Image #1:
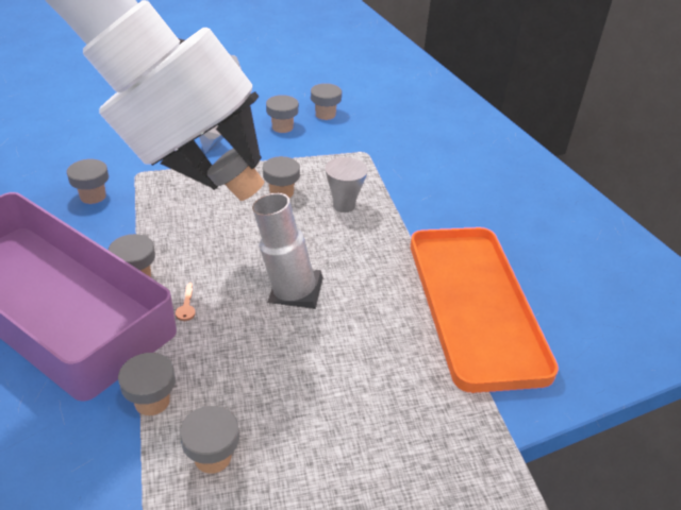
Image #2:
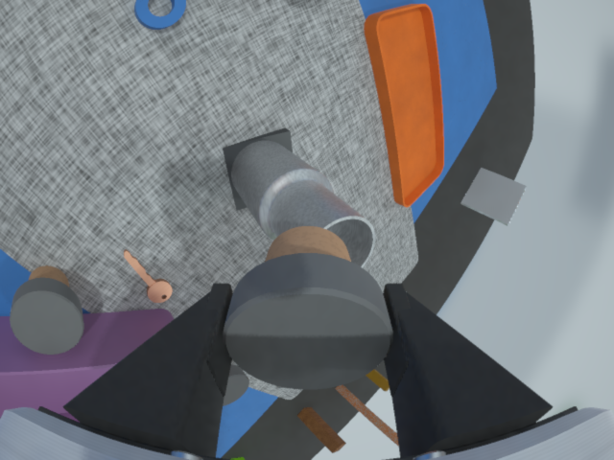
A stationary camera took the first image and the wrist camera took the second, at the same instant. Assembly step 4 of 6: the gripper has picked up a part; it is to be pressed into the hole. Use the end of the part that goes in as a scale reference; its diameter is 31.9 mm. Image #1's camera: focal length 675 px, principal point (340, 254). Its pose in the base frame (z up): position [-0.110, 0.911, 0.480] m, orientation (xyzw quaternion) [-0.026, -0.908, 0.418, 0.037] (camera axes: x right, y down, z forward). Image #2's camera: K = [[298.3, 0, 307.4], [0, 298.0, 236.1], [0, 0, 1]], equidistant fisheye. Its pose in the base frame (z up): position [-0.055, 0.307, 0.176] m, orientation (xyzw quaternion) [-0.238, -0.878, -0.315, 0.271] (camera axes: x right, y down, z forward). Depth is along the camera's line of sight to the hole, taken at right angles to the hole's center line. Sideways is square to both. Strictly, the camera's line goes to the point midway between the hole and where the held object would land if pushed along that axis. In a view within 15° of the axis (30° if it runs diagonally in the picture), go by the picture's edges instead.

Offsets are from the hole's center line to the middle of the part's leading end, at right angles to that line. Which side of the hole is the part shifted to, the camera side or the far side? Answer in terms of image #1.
The far side, 18 mm.

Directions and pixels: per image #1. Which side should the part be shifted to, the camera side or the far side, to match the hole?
The camera side, 18 mm.

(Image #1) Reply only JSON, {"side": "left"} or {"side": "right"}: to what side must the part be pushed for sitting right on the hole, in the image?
{"side": "right"}

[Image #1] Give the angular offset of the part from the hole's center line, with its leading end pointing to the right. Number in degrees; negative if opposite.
22

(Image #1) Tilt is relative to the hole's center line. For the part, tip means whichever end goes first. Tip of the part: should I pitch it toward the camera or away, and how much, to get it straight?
Away, 14°

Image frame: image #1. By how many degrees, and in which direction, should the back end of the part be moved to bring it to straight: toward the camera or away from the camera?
14°, toward the camera

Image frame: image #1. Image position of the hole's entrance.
(270, 203)

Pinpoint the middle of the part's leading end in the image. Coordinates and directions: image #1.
(251, 190)

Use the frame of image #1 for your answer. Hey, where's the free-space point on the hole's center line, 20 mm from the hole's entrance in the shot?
(265, 186)

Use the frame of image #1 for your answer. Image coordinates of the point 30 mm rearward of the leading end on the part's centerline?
(231, 166)

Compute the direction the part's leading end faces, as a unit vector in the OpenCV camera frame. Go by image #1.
[0.57, 0.71, 0.41]

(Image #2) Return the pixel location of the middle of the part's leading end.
(307, 261)

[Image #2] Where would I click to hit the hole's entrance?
(341, 253)

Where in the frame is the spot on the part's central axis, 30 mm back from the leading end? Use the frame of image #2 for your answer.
(307, 326)

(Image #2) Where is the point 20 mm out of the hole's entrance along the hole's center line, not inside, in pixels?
(368, 282)

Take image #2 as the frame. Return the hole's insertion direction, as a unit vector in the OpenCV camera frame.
[-0.44, -0.51, 0.74]

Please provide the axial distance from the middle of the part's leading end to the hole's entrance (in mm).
9 mm

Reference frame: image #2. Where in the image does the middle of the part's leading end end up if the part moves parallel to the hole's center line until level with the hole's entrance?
(297, 248)

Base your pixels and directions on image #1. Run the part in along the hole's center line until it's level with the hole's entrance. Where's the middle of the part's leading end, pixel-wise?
(254, 198)

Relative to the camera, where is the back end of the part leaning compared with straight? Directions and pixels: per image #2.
Toward the camera

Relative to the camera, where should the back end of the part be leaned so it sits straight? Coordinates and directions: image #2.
Away from the camera
